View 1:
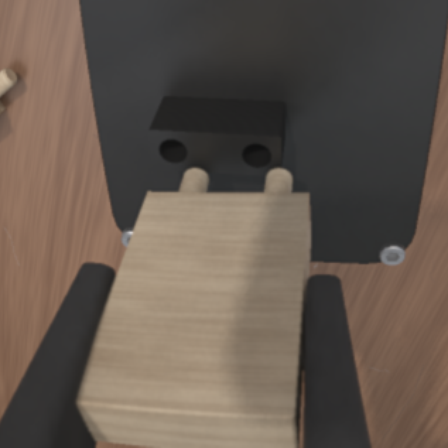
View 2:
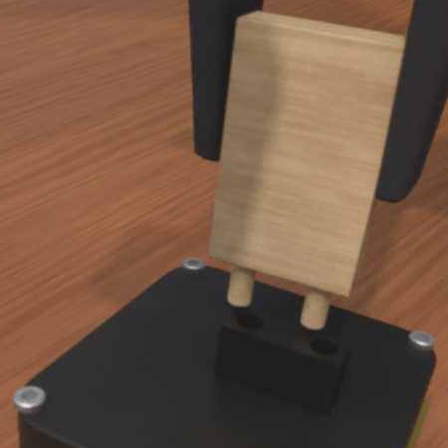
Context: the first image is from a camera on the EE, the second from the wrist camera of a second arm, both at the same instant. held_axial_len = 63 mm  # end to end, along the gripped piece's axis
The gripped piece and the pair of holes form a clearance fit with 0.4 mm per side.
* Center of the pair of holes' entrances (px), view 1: [214, 153]
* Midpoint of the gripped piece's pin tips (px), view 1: [237, 177]
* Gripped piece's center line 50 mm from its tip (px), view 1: [199, 365]
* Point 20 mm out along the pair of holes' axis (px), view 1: [198, 214]
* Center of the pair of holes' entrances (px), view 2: [286, 334]
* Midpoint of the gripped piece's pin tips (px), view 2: [275, 313]
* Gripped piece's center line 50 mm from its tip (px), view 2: [315, 97]
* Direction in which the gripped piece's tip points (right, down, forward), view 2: [-0.10, 0.85, 0.52]
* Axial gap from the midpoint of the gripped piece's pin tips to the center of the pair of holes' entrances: 1 mm
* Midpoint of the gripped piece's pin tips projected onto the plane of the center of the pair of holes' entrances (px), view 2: [274, 317]
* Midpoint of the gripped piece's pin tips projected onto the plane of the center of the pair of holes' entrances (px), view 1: [238, 174]
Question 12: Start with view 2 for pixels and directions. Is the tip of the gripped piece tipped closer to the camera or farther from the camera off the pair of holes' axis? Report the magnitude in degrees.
0°
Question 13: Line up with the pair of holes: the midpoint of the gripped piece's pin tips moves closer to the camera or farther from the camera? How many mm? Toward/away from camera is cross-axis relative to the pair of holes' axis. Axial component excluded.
Closer, 6 mm
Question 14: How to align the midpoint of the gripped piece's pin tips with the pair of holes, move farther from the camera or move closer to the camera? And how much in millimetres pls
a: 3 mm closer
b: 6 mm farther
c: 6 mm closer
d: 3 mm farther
c
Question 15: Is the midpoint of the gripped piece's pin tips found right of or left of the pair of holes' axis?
Left
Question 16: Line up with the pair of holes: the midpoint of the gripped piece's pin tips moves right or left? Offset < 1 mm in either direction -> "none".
Right
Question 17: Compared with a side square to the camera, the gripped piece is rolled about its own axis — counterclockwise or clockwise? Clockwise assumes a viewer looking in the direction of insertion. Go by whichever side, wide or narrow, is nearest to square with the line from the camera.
Clockwise
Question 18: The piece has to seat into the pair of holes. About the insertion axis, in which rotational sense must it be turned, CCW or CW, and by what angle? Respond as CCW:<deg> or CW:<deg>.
CW:4
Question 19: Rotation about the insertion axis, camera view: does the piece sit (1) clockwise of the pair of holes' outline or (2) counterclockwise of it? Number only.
2
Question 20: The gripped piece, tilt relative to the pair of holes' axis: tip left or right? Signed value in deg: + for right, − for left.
0
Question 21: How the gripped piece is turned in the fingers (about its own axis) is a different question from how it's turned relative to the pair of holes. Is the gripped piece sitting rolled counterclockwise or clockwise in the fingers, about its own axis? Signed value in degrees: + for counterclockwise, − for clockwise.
4
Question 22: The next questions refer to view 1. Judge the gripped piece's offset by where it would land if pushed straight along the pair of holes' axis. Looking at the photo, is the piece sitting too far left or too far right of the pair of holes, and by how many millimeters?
Too far right, 6 mm
